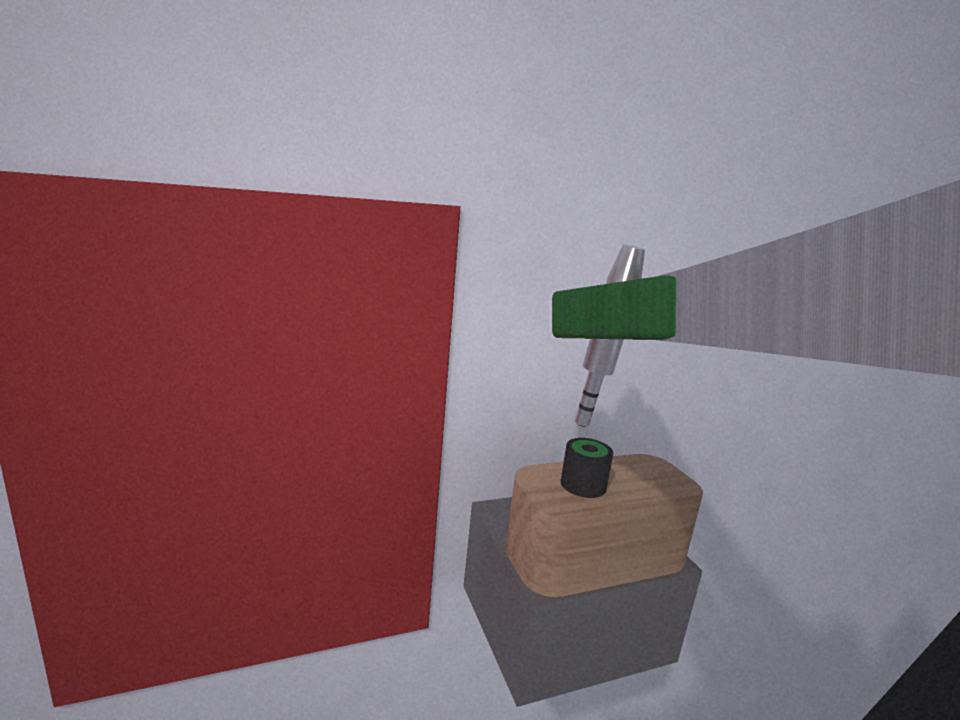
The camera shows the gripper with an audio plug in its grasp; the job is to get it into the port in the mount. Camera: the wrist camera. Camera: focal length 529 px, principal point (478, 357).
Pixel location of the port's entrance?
(589, 448)
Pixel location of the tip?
(581, 424)
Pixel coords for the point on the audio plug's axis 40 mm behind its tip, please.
(632, 252)
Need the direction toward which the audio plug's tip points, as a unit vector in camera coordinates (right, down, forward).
[-0.19, 0.92, 0.35]
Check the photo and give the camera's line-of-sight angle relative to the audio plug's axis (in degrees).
65 degrees
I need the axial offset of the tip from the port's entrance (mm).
5.4 mm
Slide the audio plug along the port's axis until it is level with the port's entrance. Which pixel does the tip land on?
(578, 445)
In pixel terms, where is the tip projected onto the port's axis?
(593, 427)
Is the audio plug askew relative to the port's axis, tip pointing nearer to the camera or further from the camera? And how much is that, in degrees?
further, 1 degree
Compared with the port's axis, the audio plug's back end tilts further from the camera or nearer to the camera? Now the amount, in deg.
nearer, 1 degree
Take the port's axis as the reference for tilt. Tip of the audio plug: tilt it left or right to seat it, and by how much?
Right by 6°
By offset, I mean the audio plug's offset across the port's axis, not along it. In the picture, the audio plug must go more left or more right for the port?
More right
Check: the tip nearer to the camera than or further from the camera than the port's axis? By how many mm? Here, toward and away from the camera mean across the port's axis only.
further, 0.5 mm
